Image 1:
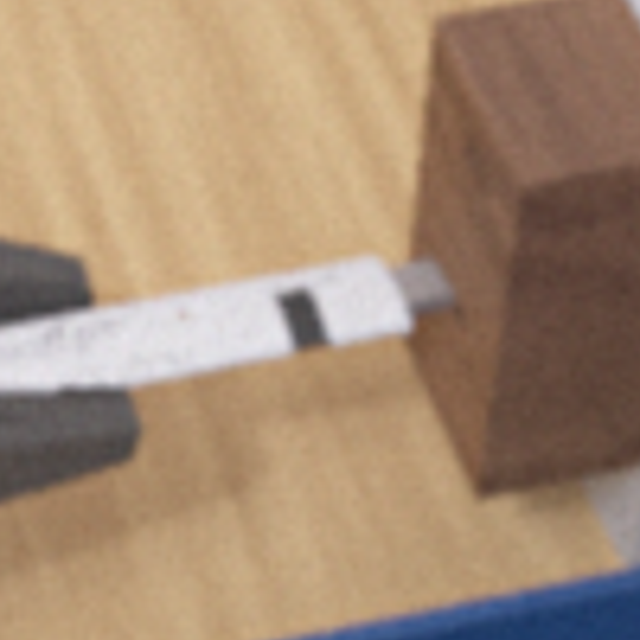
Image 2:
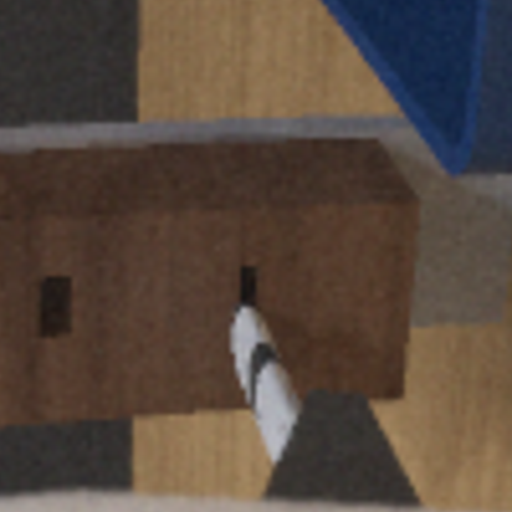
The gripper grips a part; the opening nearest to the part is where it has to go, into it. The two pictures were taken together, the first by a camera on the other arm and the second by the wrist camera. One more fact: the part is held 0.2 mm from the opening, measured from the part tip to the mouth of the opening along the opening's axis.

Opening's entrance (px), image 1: (457, 312)
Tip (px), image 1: (443, 282)
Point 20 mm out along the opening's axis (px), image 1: (269, 350)
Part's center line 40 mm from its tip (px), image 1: (66, 357)
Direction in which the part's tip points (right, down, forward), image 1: [0.97, -0.19, 0.12]
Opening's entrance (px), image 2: (248, 296)
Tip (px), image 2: (243, 329)
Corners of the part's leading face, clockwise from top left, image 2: (231, 304), (246, 301), (254, 354), (240, 357)
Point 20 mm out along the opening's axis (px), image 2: (287, 386)
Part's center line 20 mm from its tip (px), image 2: (281, 422)
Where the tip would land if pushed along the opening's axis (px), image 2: (243, 329)
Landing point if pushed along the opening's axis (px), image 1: (444, 282)

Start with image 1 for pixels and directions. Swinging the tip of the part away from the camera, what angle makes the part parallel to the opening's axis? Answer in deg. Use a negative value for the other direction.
0.0

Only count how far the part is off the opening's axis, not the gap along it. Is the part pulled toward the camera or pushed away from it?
pushed

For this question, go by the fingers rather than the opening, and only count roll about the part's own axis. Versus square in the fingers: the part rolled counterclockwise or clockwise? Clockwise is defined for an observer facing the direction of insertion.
Counterclockwise

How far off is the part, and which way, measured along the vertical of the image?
3.3 mm toward the top

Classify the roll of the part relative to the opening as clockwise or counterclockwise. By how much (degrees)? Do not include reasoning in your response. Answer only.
Counterclockwise, 10.7°

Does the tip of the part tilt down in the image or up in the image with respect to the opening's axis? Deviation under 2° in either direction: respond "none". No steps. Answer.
none
